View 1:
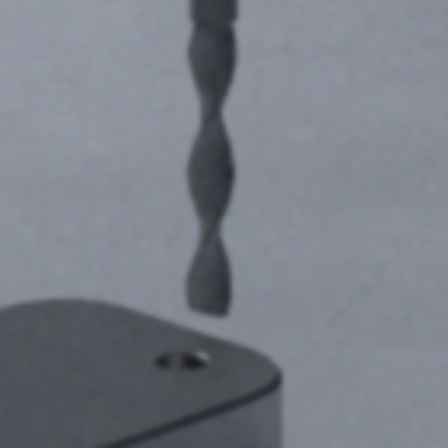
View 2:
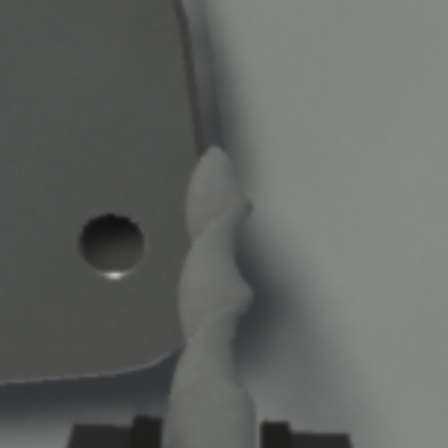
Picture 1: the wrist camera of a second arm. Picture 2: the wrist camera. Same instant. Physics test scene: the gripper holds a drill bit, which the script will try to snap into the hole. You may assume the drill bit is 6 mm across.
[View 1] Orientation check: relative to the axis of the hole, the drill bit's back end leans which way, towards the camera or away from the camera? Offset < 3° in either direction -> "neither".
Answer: neither

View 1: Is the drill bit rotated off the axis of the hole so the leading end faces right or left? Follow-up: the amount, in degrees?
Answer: Left, 1°

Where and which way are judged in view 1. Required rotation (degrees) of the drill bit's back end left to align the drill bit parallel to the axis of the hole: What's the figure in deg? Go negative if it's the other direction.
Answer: 1

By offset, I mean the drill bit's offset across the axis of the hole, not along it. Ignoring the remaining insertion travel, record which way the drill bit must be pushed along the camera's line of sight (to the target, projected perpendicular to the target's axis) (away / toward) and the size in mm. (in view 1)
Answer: Toward, 13 mm

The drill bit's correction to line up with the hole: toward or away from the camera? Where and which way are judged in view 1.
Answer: Toward

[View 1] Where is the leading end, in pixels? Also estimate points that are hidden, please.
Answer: (208, 311)

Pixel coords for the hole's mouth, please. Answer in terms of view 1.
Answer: (182, 361)

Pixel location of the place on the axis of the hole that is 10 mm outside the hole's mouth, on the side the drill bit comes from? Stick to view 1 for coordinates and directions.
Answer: (181, 282)

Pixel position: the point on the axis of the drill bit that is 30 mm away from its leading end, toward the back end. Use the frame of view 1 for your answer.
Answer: (212, 77)

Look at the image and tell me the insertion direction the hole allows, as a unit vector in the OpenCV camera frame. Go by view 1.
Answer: [0.05, 0.93, 0.37]

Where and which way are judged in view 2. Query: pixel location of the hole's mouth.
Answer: (112, 245)

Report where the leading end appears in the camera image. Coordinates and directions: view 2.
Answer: (221, 175)

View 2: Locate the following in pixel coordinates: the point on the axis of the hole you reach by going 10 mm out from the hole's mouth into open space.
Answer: (100, 299)

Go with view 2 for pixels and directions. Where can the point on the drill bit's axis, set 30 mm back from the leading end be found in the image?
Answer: (214, 358)

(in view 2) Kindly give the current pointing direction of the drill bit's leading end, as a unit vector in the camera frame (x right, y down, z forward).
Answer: [0.01, -0.38, 0.93]

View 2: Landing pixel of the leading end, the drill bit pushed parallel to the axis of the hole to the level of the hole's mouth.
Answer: (221, 166)

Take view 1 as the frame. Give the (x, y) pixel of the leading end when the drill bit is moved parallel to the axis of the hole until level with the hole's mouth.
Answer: (208, 326)
